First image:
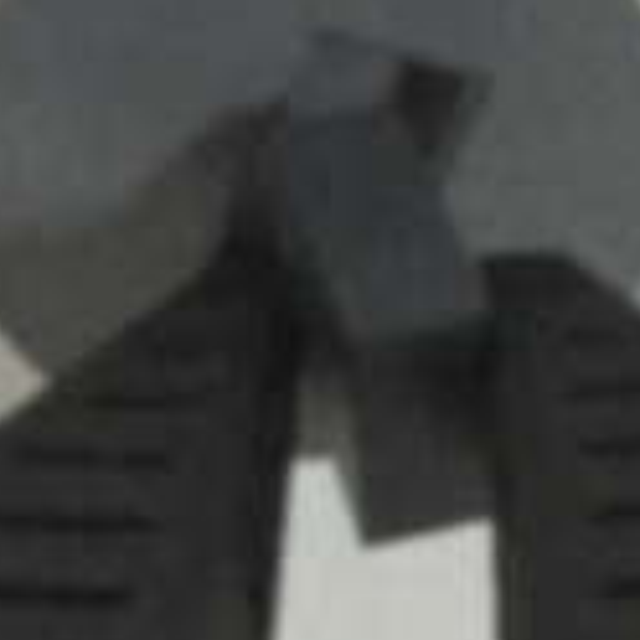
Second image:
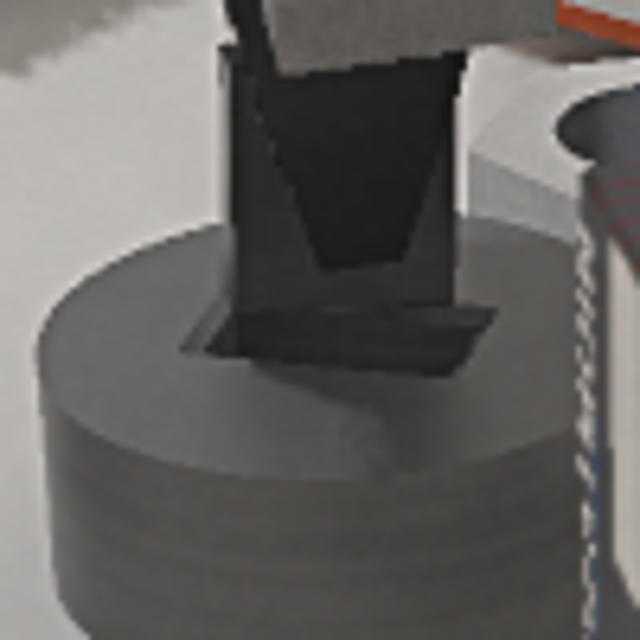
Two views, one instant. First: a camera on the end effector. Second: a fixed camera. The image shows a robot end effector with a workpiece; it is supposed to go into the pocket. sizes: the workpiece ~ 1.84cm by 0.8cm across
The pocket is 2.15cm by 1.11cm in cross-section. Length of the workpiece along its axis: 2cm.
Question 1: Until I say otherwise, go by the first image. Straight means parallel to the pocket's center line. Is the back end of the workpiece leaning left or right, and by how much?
Right, 8°

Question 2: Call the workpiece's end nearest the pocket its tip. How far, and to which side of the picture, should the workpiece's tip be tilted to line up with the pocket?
8° to the right

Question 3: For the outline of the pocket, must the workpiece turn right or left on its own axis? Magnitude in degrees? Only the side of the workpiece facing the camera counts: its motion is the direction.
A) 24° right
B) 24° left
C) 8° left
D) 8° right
A

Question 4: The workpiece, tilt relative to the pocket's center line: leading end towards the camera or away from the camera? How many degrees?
Towards, 4°

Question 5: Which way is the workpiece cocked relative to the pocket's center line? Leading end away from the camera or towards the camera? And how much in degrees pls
Towards, 4°

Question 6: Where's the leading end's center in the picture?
(339, 220)

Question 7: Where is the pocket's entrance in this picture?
(336, 194)

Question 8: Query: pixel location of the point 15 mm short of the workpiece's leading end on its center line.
(399, 377)

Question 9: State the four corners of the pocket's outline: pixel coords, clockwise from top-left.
(313, 42), (473, 86), (355, 327), (207, 292)

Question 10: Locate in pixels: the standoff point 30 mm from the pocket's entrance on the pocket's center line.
(386, 524)

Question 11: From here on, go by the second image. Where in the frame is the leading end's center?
(337, 297)

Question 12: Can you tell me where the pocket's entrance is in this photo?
(338, 330)

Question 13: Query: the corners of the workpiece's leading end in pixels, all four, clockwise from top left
(221, 288), (440, 279), (455, 307), (233, 316)

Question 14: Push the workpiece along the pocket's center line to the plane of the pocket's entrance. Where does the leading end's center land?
(339, 330)

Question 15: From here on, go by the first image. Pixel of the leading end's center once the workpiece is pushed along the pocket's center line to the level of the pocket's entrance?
(335, 195)

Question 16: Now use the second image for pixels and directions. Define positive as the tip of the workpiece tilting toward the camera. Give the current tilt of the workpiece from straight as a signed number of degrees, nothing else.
9
